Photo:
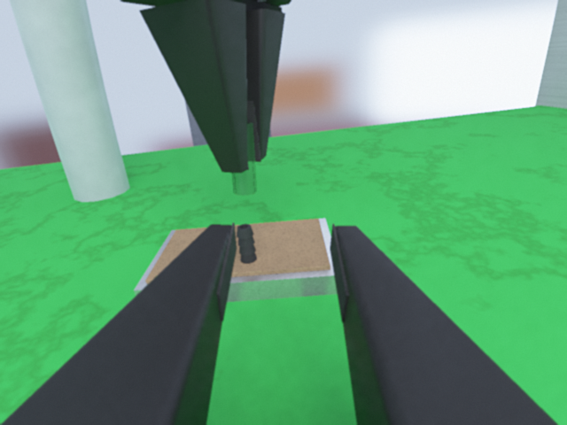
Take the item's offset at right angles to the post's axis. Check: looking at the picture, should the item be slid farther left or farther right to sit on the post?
Farther left

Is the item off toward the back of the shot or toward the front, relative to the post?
Toward the back
